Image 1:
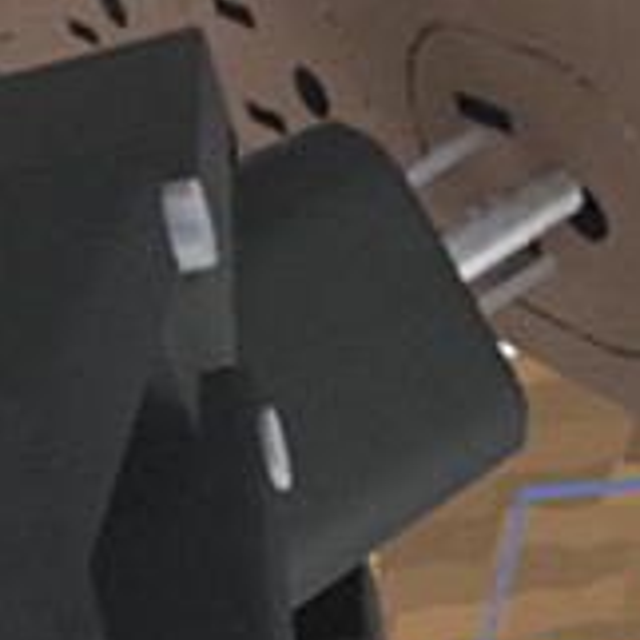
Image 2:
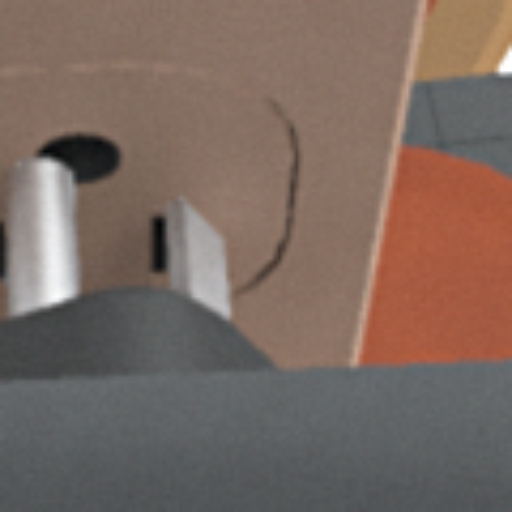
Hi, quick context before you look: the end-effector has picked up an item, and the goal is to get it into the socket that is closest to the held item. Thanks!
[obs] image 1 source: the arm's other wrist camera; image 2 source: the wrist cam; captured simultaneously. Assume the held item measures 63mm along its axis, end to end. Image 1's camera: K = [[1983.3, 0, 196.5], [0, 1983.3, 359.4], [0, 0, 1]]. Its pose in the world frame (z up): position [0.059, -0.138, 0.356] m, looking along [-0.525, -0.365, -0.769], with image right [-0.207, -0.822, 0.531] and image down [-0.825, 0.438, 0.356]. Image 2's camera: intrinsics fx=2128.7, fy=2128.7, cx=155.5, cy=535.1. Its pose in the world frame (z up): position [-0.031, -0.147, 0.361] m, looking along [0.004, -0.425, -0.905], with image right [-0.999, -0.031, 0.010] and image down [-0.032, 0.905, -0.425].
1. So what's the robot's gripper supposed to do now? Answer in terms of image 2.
Turn the item 29 deg clockwise, as seen from its rear end. Then guide it straight in.
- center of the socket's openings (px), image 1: x=536, y=191
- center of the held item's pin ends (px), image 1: x=532, y=192
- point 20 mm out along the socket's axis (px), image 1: x=356, y=308
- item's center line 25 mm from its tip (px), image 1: x=303, y=339
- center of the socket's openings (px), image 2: x=80, y=208
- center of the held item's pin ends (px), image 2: x=80, y=212
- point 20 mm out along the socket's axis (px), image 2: x=93, y=460
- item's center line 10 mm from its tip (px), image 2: x=88, y=336
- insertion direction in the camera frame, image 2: [-0.06, -0.90, 0.42]
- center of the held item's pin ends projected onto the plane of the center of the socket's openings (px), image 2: x=80, y=209
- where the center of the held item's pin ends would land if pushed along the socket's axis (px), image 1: x=535, y=190
